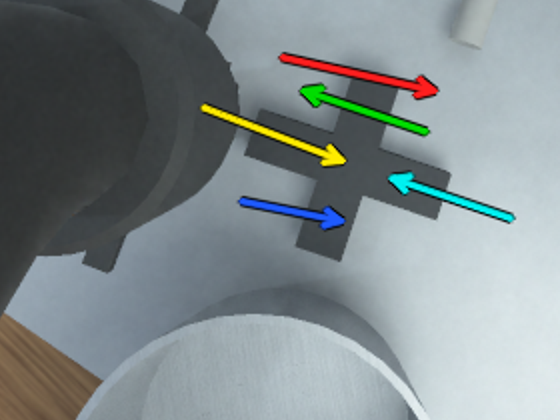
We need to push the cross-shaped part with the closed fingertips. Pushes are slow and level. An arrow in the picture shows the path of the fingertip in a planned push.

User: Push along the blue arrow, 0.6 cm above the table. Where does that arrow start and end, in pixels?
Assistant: From [242, 201] to [341, 221]

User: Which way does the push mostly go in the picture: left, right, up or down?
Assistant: right

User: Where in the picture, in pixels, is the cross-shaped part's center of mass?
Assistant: [348, 163]

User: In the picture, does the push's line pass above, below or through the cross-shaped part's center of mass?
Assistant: Below it

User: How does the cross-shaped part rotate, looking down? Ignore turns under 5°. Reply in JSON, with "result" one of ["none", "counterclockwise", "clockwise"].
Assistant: {"result": "counterclockwise"}
